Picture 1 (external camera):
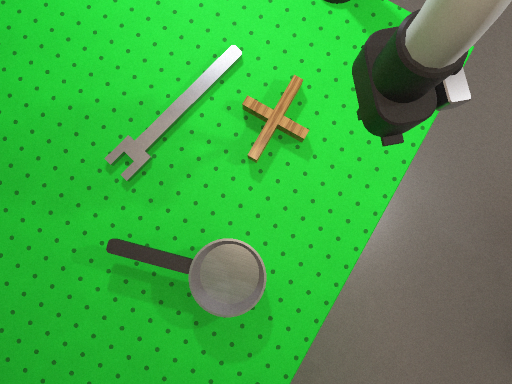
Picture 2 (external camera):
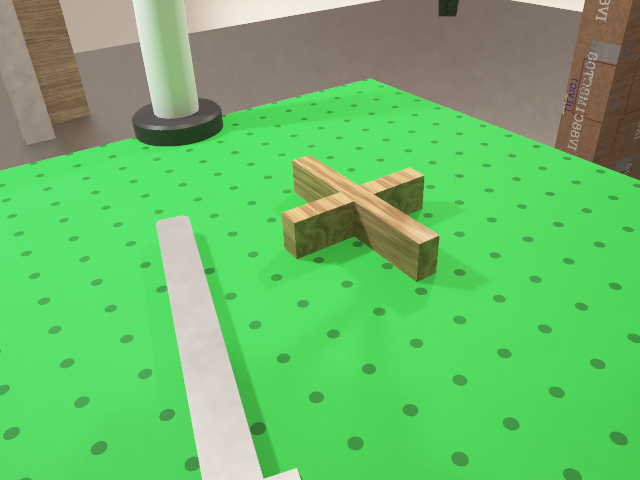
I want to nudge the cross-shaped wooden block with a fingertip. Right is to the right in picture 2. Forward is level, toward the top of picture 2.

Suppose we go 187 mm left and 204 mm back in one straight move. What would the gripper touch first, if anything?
Nothing
